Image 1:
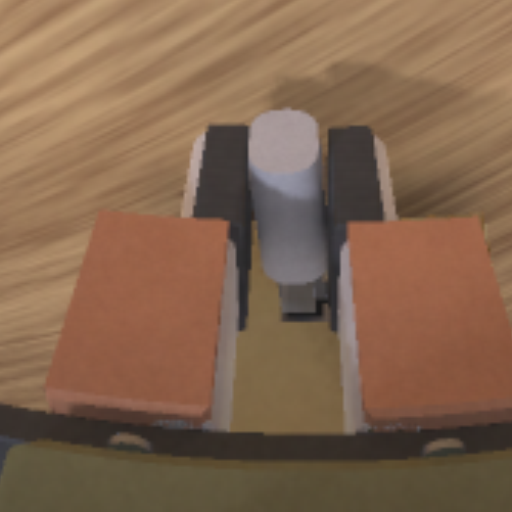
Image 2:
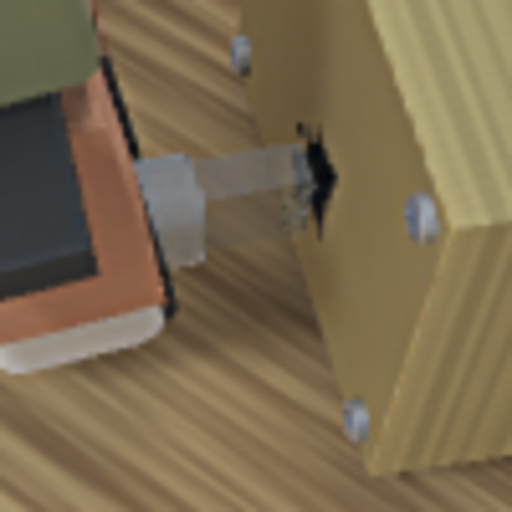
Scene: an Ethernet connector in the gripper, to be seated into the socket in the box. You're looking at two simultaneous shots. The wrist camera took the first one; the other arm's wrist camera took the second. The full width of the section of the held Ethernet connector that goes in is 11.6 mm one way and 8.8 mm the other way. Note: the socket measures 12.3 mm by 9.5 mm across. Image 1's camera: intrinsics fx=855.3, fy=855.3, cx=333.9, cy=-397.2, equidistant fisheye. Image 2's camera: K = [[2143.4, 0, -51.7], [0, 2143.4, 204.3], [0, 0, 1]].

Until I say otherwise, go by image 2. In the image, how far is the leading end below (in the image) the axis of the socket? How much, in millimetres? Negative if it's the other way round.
+0.5
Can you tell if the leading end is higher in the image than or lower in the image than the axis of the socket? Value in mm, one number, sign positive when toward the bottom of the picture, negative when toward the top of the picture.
+0.5
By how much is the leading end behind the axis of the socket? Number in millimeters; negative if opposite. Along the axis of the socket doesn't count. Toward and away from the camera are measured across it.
-1.3
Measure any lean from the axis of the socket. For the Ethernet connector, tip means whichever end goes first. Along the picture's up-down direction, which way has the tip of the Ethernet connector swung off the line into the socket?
Upward
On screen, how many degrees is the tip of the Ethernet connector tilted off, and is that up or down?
3°, up
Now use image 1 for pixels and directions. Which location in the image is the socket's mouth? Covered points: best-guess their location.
(304, 292)
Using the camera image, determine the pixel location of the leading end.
(299, 290)
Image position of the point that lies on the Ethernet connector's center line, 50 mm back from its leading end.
(283, 140)
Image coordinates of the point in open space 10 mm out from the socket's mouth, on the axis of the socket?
(304, 270)
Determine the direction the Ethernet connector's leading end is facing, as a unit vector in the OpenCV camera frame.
[0.03, 0.97, 0.23]
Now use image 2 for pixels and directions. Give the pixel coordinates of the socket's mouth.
(319, 181)
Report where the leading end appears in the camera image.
(303, 186)
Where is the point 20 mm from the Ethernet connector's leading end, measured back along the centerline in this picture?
(156, 214)
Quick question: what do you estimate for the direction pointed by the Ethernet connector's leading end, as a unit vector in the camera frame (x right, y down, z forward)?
[0.98, -0.18, 0.08]
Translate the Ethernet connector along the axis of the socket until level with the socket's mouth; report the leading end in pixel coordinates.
(322, 184)
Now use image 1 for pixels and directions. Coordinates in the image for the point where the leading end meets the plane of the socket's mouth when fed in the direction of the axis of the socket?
(299, 295)
